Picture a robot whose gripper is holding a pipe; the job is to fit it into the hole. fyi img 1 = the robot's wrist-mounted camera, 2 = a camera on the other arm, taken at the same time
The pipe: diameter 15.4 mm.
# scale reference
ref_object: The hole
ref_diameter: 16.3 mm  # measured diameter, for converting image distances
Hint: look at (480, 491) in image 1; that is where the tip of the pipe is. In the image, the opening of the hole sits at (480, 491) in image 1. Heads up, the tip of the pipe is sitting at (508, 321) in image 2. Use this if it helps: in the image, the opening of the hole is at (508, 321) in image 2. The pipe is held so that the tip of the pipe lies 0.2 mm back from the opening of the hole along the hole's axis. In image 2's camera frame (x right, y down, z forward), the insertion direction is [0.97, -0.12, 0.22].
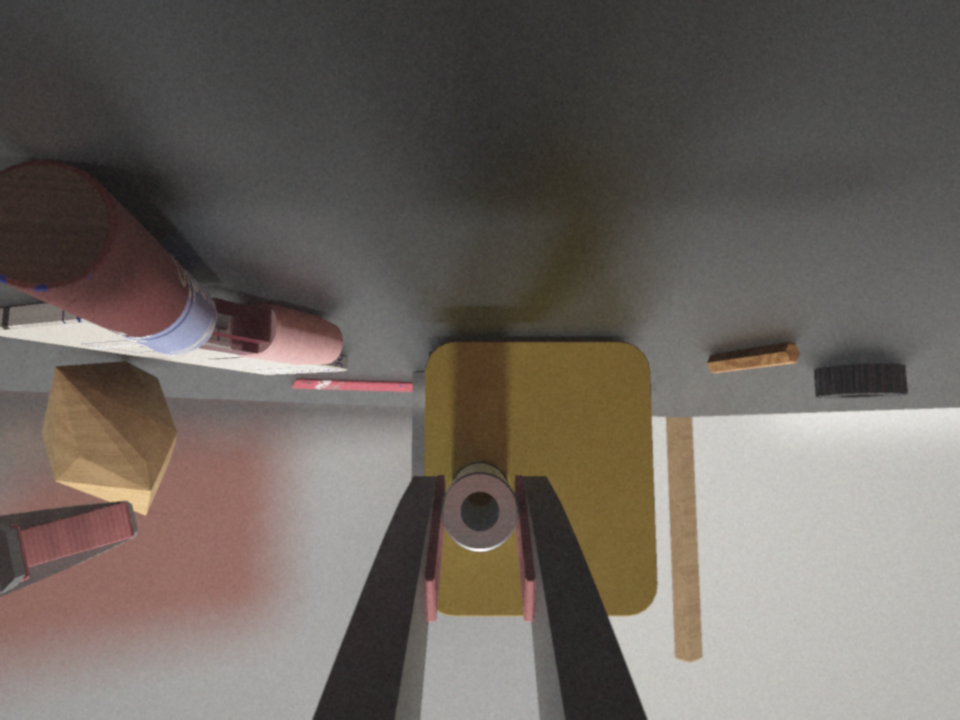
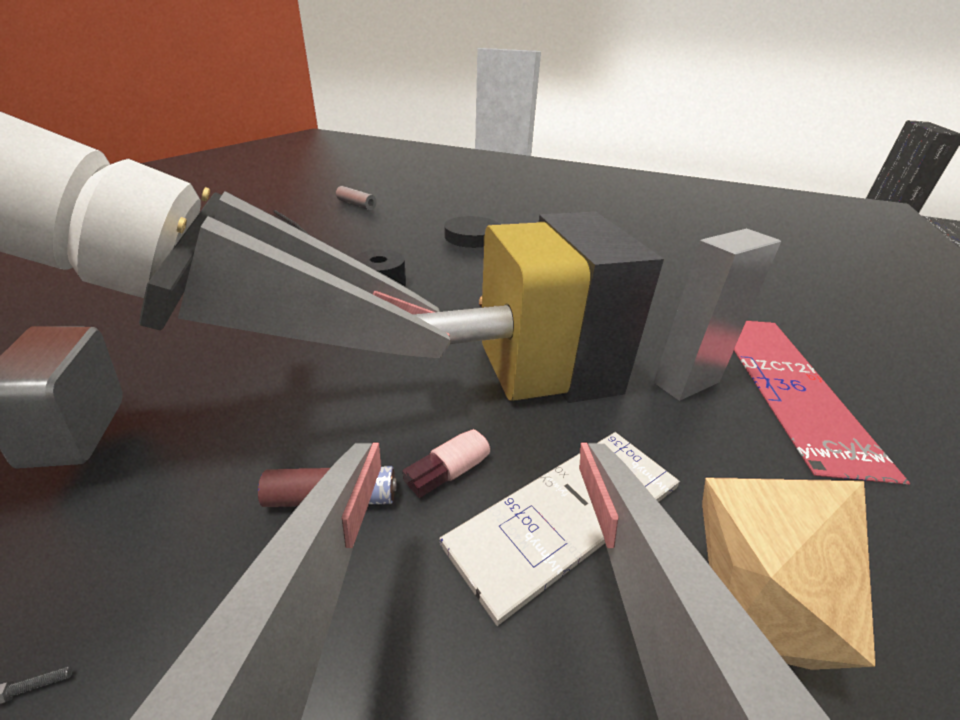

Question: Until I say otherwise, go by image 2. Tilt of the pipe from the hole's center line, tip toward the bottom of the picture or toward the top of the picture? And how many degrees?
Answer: Down, 0.1°
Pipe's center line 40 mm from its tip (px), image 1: (480, 507)
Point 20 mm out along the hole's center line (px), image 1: (480, 498)
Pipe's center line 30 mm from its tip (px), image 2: (446, 328)
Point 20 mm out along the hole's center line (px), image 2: (467, 325)
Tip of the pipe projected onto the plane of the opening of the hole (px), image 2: (508, 321)
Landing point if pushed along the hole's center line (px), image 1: (480, 491)

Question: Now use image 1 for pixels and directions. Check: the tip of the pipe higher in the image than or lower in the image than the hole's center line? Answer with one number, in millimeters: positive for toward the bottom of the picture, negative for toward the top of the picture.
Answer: +0.1

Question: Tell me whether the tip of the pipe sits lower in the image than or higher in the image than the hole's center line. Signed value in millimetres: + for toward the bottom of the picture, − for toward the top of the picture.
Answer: +0.1
